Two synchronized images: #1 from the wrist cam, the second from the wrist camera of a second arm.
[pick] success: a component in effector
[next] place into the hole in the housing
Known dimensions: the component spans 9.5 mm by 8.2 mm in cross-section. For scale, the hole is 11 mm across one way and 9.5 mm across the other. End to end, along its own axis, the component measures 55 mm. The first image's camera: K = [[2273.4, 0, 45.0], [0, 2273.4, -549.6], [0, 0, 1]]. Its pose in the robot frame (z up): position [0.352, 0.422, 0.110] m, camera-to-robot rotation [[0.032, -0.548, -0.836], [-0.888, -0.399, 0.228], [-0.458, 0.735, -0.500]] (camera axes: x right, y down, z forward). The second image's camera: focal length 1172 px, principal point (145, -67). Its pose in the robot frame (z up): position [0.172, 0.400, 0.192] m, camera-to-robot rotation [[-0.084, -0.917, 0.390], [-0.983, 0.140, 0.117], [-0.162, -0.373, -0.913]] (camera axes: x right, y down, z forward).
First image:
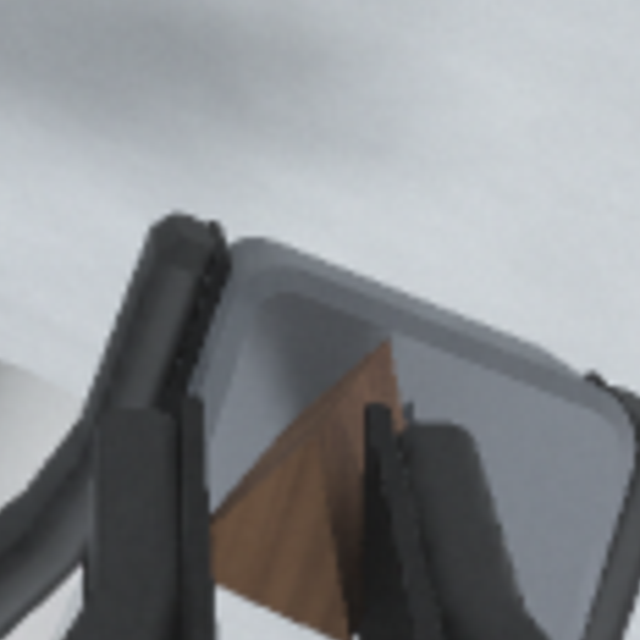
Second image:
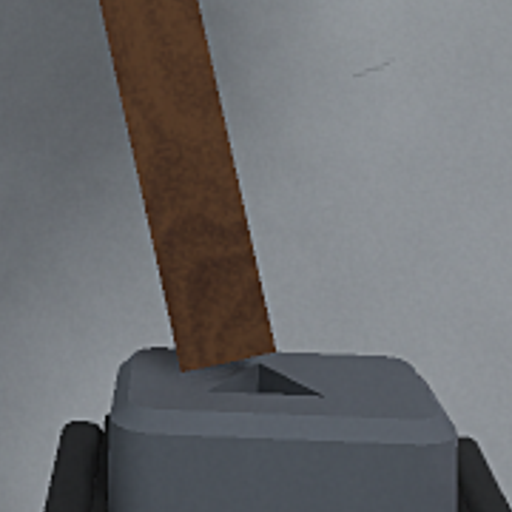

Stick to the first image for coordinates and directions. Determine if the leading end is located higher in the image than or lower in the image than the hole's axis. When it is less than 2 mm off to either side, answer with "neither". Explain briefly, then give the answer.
Leading end at (363, 412), hole at (382, 487)
Gap along the axis ≈ 1.4 mm
Pushed straight in, it lands at (360, 408)
Its miss has a component of 78.5 px toward the top of the picture
Scale that way ≈ 14.89 px/mm
Offset = 78.5 / 14.89 = 5.3 mm
So: higher

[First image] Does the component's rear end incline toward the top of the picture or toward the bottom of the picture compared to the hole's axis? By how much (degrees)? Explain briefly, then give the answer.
Leading end at (363, 412)
50 mm back along its center line: (288, 531)
If it were straight, that would be at (527, 607)
The difference has a component of 69.9 px toward the top of the picture
At about 21.41 px/mm, that's 69.9 / 21.41 = 3.3 mm
Its rear end leans asin(3.3 / 50) = 4° that way, so its leading end points toward the bottom of the picture
So: 4° up

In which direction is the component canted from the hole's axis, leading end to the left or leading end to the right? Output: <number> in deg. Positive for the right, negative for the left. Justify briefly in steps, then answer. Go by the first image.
Leading end at (363, 412)
50 mm back along its center line: (288, 531)
If it were straight, that would be at (527, 607)
The difference has a component of 231.0 px to the left
At about 19.67 px/mm, that's 231.0 / 19.67 = 11.7 mm
Its rear end leans asin(11.7 / 50) = 14° that way, so its leading end points to the right
So: +14

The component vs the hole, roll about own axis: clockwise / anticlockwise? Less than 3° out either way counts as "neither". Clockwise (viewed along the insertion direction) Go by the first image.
neither
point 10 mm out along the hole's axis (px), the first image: (408, 520)
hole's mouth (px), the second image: (262, 382)
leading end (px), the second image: (227, 353)
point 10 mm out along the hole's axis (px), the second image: (265, 276)
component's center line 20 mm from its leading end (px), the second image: (183, 155)
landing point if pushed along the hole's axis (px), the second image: (227, 367)

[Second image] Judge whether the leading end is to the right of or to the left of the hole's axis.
left

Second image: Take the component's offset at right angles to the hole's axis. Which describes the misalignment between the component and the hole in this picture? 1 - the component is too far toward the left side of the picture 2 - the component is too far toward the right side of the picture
1
